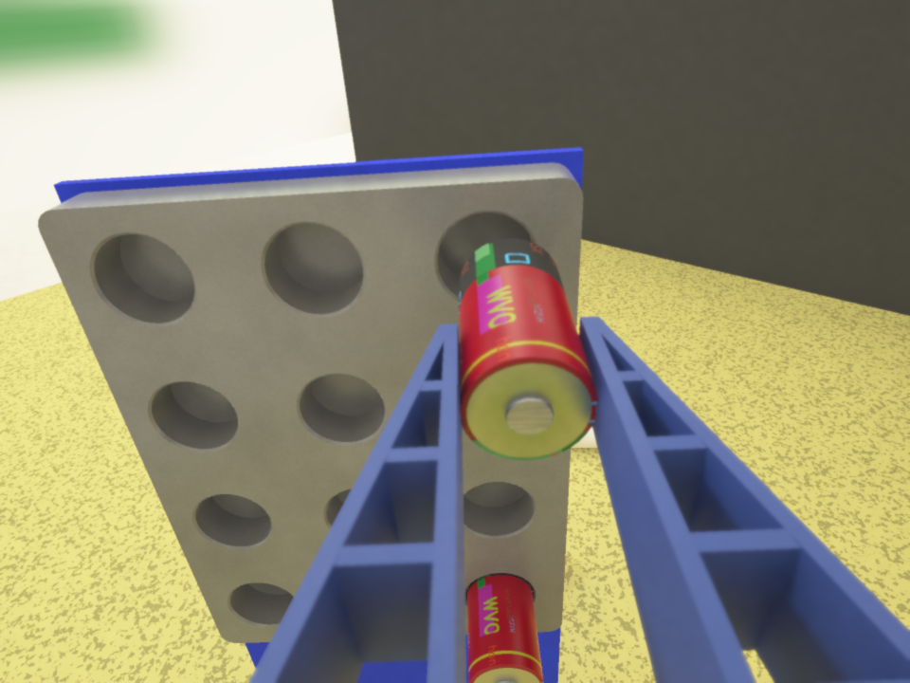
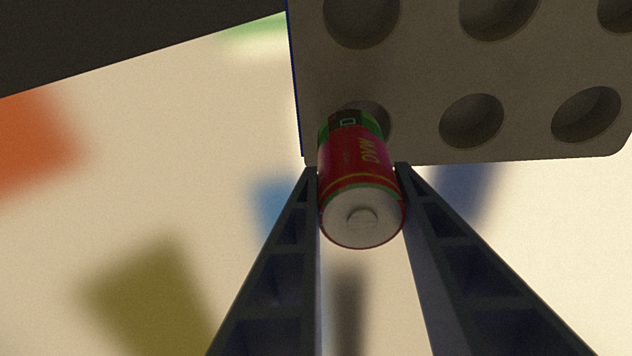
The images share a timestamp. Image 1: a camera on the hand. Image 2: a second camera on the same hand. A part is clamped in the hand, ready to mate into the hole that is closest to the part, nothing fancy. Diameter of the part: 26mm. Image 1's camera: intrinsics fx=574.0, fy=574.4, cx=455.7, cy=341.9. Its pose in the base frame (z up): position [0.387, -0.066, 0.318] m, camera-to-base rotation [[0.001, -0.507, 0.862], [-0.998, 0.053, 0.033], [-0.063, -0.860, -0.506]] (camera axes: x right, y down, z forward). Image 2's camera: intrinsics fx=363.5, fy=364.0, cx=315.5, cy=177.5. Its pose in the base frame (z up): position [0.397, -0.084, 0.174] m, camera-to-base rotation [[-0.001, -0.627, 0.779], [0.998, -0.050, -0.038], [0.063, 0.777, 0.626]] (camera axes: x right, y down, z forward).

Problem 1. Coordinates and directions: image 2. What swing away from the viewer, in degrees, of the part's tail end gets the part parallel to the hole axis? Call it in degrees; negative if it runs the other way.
4

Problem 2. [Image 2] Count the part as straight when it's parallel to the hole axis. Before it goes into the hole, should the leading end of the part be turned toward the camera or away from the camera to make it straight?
toward

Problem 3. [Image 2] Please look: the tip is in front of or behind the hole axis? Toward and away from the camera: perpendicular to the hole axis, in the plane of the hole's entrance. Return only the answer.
In front

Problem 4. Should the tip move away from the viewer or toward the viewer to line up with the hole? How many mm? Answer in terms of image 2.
Away, 3 mm

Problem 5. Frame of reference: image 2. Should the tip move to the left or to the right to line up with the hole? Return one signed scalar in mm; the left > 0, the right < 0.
-5

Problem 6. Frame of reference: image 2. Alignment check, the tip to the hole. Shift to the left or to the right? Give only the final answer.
Right

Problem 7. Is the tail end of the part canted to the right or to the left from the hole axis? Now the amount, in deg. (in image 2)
Right, 1 deg
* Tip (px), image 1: (508, 283)
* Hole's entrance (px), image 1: (486, 261)
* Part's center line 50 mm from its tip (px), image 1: (528, 413)
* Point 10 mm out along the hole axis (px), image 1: (488, 276)
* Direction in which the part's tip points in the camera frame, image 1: [0.00, -0.57, 0.82]
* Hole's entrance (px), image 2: (359, 129)
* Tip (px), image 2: (349, 138)
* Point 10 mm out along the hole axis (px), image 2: (361, 142)
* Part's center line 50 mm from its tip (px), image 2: (362, 219)
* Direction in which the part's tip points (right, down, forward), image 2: [0.00, -0.57, 0.82]
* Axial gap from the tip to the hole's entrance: 10 mm
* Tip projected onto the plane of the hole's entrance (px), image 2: (347, 125)
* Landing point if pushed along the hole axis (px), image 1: (506, 268)
